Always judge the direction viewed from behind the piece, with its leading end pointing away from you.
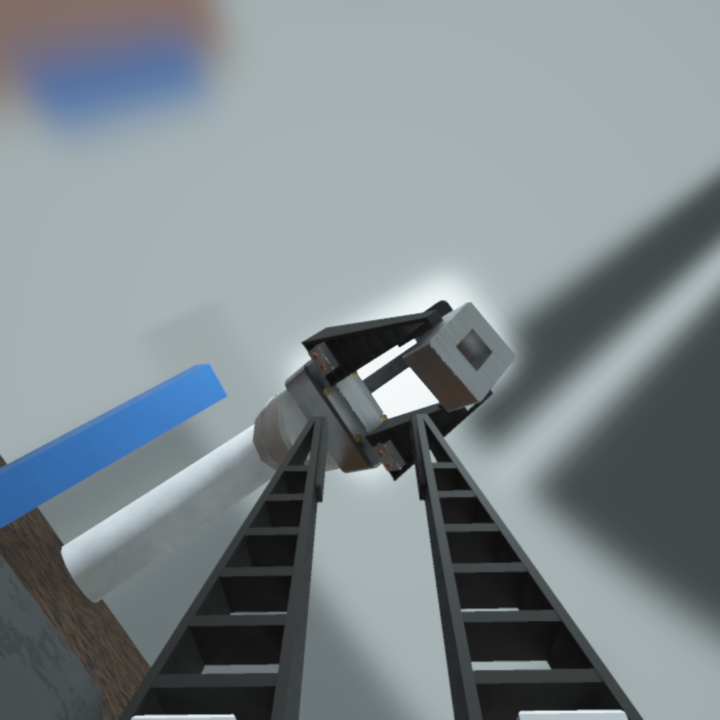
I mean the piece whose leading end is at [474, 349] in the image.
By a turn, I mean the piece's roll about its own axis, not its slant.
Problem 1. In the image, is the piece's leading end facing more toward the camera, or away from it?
Toward
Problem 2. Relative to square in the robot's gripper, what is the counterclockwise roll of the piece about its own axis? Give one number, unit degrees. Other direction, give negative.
-8
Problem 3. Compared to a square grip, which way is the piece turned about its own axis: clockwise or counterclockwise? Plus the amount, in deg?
8 deg clockwise
